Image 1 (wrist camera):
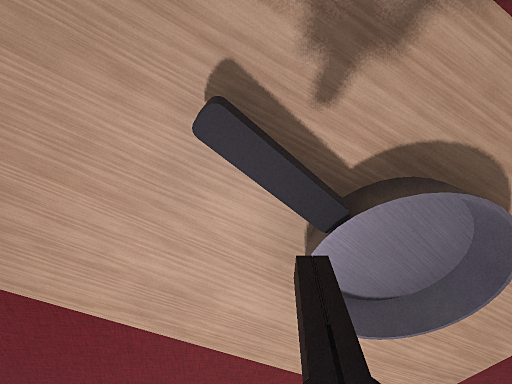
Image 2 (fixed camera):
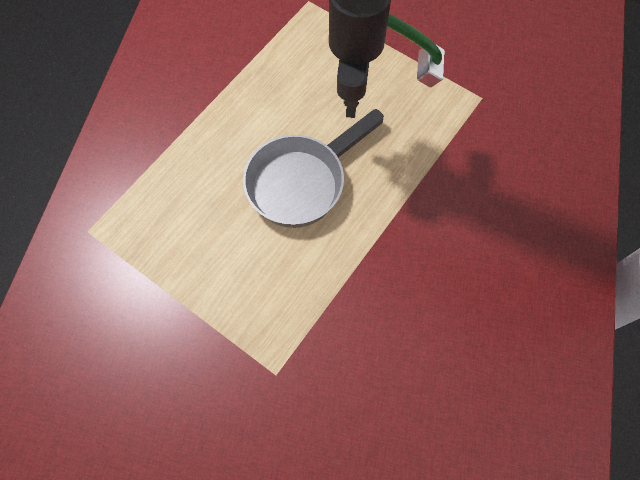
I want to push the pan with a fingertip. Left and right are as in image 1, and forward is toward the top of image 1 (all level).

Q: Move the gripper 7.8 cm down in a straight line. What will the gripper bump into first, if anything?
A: The pan
